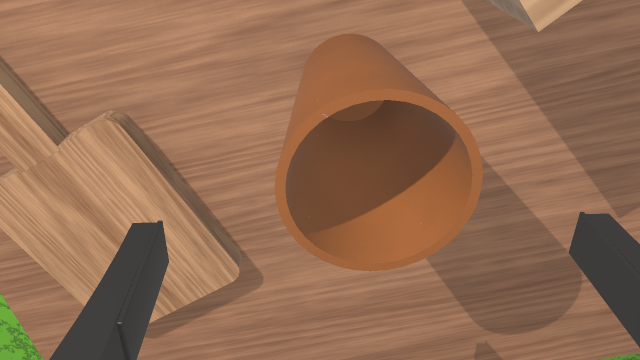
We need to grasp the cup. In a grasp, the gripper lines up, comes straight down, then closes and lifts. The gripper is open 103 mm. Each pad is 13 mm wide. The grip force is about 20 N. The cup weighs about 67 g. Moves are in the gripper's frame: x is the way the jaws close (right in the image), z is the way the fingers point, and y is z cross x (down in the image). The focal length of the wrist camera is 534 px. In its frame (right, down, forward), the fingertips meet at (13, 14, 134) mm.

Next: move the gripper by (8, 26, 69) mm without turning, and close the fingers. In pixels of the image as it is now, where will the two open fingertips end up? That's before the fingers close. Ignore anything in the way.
(233, 190) and (497, 186)

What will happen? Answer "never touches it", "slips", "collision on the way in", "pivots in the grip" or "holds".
holds
